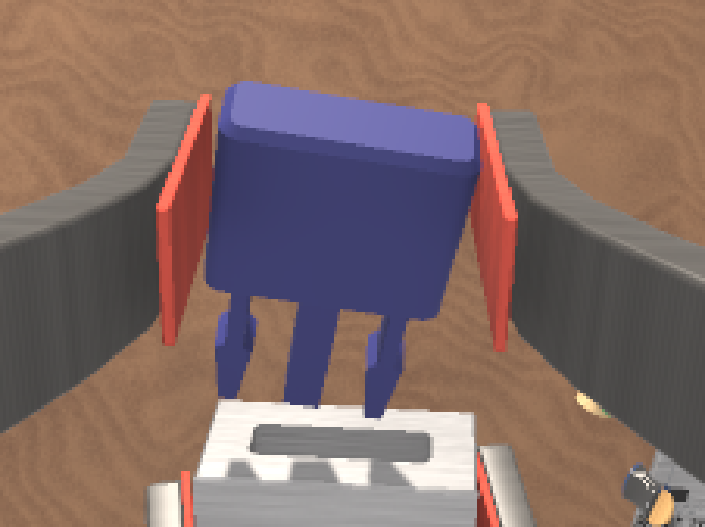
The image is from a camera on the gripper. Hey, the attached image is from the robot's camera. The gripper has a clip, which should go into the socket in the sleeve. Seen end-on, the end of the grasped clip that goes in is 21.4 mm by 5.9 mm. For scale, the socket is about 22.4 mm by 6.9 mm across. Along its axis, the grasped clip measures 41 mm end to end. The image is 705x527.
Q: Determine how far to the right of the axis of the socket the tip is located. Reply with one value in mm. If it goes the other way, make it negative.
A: -4.8
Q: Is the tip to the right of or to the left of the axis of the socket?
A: Left
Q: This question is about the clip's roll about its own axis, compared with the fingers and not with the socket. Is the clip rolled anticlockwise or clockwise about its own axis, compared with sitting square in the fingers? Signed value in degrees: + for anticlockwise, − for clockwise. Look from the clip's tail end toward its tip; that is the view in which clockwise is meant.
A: -2
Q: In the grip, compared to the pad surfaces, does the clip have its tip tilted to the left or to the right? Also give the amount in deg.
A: Left, 8°
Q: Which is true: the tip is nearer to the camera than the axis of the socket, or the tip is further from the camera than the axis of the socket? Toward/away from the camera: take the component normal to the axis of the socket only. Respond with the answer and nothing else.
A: Nearer
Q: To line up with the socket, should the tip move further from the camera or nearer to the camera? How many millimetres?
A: Further, 2.4 mm
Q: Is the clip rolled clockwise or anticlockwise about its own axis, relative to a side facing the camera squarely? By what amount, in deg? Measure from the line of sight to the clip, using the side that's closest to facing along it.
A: Anticlockwise, 4°
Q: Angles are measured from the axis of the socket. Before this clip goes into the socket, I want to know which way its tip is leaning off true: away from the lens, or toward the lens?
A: Away from the lens
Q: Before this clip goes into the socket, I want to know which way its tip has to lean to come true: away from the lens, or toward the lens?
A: Toward the lens
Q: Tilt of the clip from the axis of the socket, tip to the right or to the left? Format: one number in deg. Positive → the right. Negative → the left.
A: -7
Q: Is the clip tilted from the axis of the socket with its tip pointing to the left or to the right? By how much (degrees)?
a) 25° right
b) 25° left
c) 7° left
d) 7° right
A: c
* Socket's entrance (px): (341, 443)
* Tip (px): (302, 389)
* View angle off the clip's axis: 39°
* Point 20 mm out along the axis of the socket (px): (344, 298)
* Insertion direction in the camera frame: [-0.04, 0.90, 0.43]
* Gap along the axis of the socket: 9.1 mm
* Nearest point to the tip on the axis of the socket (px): (342, 379)
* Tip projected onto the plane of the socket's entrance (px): (301, 453)
